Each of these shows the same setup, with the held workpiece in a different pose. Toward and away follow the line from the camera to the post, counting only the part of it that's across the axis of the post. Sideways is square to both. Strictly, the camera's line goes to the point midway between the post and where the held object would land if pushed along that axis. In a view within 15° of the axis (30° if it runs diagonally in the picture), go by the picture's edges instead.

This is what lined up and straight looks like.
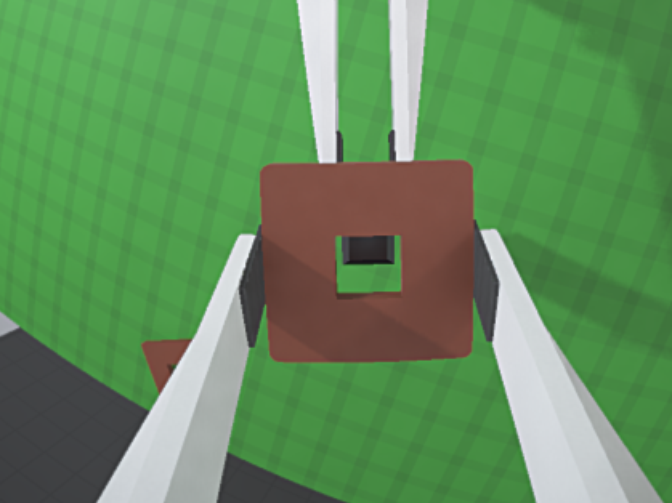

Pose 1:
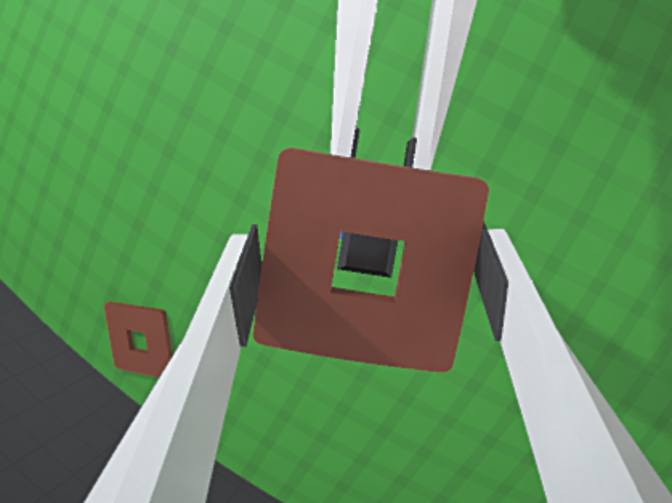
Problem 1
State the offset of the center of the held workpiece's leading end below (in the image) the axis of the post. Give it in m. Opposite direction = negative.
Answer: 0.0001
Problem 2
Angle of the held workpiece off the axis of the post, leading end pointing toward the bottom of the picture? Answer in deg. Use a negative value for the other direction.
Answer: 0
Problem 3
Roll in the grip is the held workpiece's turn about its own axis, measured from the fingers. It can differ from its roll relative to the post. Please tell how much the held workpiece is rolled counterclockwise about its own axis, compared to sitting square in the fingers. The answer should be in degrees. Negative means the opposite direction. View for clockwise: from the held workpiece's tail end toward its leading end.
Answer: -11
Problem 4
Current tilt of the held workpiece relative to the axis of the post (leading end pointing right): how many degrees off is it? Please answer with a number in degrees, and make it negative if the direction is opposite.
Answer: 0
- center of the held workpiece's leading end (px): [368, 262]
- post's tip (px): [368, 249]
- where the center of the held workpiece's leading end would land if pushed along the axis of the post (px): [368, 249]

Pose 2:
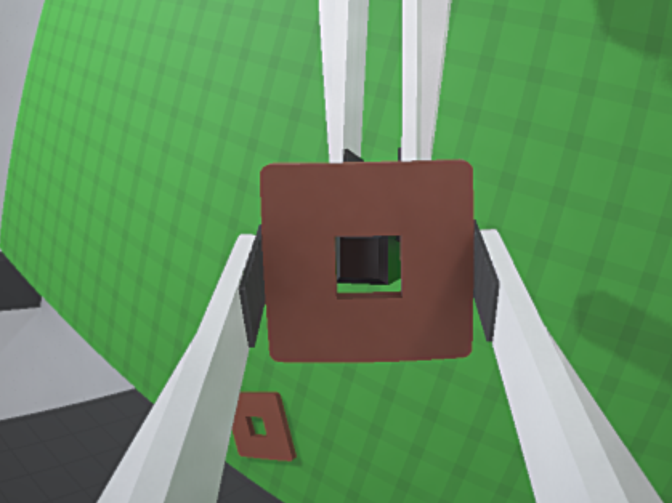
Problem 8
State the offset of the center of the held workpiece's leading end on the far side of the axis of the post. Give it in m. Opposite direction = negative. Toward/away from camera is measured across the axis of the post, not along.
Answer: -0.0057
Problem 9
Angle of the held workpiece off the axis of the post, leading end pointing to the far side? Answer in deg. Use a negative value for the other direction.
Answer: 13
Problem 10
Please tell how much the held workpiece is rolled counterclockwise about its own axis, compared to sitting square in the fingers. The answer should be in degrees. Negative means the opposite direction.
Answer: 0
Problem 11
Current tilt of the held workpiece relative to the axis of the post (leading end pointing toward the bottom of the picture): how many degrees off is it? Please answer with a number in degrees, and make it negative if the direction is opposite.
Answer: -14
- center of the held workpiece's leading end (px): [368, 262]
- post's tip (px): [359, 257]
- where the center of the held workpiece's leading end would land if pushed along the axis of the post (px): [381, 257]

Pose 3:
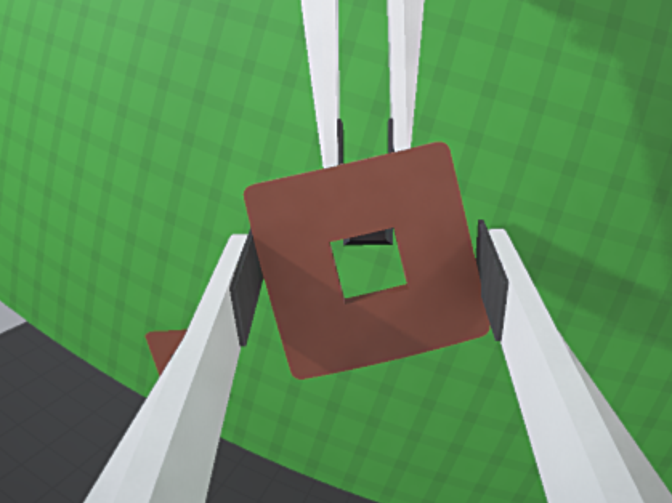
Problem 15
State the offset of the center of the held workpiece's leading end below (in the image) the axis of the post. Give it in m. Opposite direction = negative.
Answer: 0.0034
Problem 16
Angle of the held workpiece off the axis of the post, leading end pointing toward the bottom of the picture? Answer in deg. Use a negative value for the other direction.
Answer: 3
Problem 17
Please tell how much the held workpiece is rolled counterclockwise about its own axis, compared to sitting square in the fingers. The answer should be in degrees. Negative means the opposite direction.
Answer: 12
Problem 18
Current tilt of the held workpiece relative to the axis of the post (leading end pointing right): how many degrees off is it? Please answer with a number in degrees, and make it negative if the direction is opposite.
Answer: -2
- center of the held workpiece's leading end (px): [368, 261]
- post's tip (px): [367, 222]
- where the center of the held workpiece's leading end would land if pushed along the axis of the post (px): [367, 234]

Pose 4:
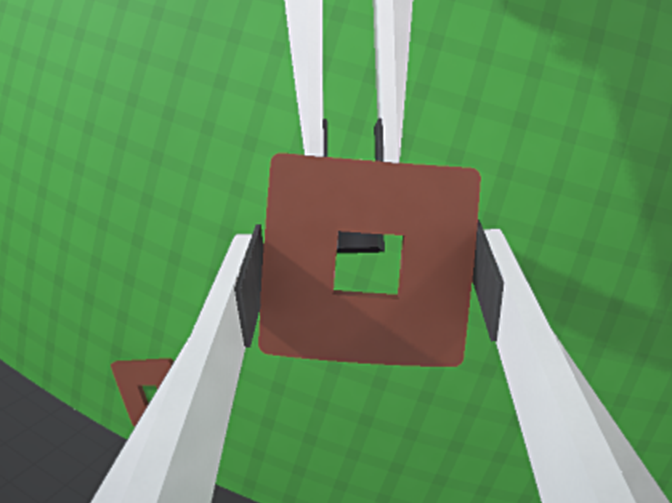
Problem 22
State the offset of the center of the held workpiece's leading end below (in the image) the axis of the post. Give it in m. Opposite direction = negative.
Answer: 0.0056
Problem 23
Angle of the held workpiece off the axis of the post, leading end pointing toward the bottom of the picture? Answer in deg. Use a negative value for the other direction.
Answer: 0
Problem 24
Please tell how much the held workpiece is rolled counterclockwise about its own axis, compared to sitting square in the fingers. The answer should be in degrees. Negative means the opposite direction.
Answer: -6
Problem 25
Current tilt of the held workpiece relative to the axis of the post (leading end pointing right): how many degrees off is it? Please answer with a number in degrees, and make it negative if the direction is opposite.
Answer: 3
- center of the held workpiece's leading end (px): [368, 261]
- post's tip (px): [357, 228]
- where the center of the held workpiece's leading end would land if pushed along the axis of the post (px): [363, 248]

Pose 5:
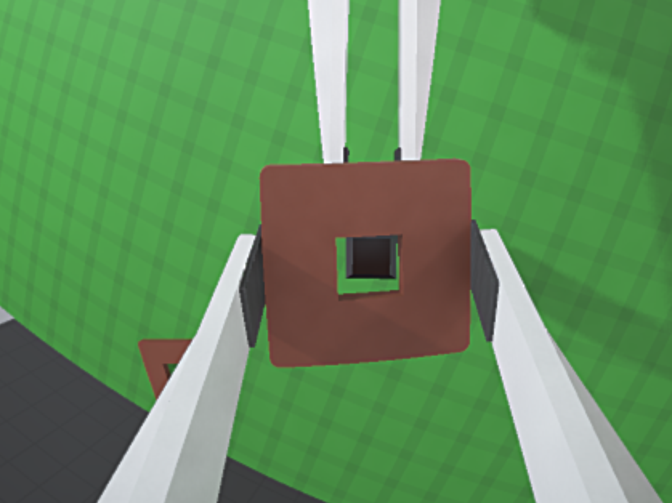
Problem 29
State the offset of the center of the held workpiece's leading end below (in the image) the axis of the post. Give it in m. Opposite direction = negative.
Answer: -0.0049
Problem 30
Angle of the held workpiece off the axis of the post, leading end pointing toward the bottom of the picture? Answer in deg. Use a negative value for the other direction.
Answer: -1
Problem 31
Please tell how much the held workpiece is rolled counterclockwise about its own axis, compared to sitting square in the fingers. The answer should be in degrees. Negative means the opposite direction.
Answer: 0
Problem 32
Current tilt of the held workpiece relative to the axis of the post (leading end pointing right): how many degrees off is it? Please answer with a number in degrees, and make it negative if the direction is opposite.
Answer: -9
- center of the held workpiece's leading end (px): [366, 262]
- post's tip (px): [371, 256]
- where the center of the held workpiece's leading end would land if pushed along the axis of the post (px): [366, 239]
